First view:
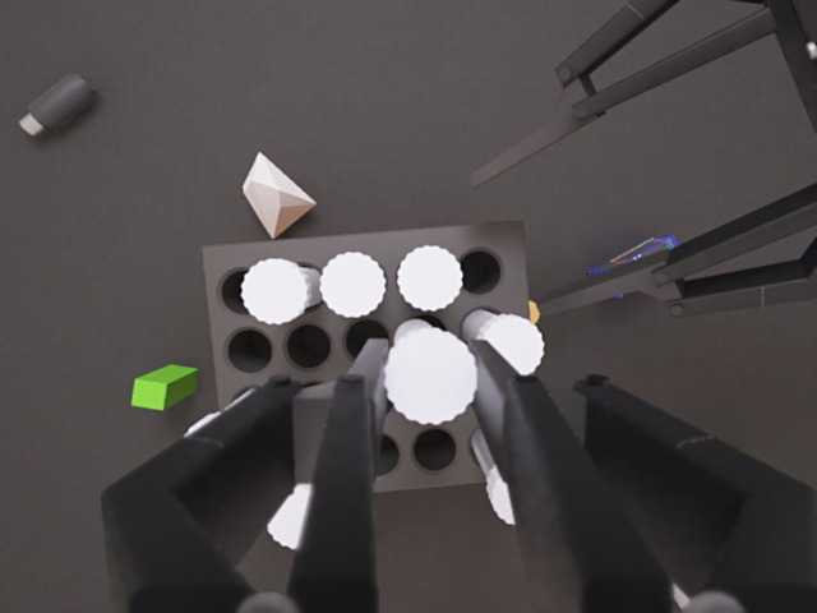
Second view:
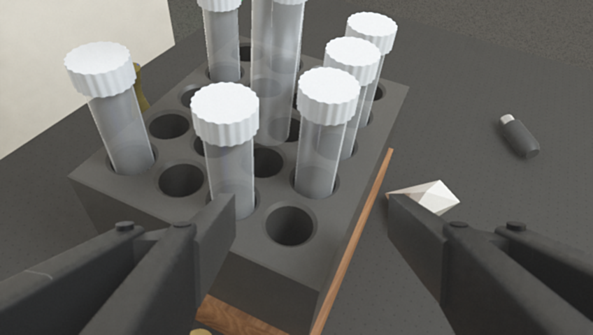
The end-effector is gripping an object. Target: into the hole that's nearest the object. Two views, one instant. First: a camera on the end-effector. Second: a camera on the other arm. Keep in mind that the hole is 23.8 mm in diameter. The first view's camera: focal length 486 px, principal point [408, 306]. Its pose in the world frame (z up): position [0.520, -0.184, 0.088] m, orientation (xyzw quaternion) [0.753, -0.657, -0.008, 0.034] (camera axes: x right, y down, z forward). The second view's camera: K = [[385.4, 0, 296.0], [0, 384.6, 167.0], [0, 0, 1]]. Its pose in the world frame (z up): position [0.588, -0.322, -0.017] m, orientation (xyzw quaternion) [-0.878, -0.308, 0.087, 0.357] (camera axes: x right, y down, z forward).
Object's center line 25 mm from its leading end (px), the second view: [271, 96]
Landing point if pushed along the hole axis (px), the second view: [268, 153]
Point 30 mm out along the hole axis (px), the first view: [430, 344]
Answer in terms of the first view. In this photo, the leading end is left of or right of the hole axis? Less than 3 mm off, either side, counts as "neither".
Left
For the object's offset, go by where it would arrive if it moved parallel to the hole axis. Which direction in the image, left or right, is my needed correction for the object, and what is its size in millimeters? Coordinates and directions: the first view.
Right, 6.4 mm
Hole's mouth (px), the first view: [425, 336]
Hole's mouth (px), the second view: [262, 159]
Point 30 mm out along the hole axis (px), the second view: [262, 118]
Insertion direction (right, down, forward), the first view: [-0.03, -0.06, 1.00]
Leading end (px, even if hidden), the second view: [269, 133]
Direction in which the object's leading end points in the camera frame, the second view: [-0.10, 0.67, 0.74]
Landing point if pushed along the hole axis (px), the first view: [414, 336]
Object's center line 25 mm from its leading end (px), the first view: [417, 345]
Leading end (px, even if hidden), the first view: [415, 339]
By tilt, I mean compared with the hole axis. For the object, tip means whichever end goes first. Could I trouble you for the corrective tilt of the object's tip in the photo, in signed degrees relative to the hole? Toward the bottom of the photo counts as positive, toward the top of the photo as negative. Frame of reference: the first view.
-2.1°
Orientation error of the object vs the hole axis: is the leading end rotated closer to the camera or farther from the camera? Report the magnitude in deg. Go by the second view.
0.7° farther
